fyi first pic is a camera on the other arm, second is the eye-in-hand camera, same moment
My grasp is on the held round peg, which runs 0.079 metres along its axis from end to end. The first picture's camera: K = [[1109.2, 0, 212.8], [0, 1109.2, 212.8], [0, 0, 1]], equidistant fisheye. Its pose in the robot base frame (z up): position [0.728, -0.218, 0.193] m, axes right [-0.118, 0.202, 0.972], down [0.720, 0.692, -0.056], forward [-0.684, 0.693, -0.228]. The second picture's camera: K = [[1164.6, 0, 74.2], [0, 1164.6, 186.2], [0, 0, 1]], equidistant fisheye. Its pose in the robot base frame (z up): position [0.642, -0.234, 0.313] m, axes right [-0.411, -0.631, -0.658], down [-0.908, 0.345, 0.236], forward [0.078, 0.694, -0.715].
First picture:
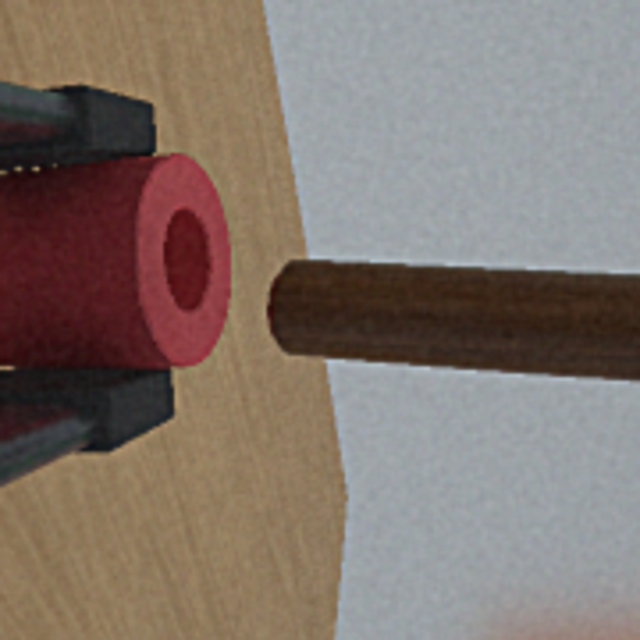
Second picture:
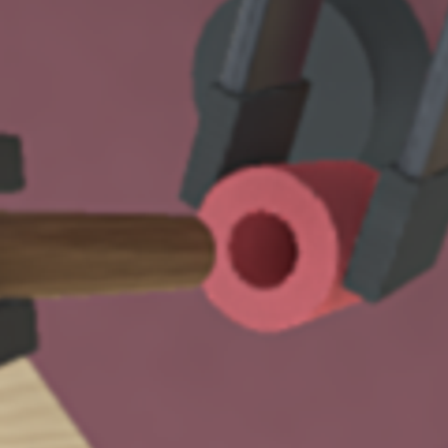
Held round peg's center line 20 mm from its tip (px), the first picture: (435, 316)
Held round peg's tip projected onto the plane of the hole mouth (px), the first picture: (200, 309)
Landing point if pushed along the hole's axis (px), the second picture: (225, 244)

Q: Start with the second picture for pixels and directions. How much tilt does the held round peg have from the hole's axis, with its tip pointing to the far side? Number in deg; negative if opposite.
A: -2

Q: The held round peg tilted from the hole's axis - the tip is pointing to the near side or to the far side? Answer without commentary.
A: Near side

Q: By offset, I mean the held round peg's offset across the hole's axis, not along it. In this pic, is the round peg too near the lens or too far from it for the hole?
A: Too far

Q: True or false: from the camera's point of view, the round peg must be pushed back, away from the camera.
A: False
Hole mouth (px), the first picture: (189, 259)
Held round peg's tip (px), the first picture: (282, 306)
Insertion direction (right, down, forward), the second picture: [0.60, -0.06, 0.80]
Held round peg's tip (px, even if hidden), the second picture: (191, 251)

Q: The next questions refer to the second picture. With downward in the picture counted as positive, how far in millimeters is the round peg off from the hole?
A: -2.2 mm

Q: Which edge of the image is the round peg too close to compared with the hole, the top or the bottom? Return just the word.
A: top
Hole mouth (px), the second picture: (261, 249)

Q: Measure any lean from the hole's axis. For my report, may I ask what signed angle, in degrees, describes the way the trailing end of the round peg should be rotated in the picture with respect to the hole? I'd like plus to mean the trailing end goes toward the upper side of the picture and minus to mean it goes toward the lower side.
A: -6°
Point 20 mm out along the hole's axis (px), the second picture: (201, 263)
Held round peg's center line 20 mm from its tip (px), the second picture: (114, 253)

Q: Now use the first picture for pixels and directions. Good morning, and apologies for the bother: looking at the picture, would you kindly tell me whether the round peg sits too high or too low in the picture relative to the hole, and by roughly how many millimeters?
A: Too low, by 6.5 mm

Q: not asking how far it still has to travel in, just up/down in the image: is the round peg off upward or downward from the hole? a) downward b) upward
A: a

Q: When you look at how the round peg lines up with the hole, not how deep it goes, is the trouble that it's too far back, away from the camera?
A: Yes

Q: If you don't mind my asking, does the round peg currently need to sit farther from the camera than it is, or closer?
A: closer
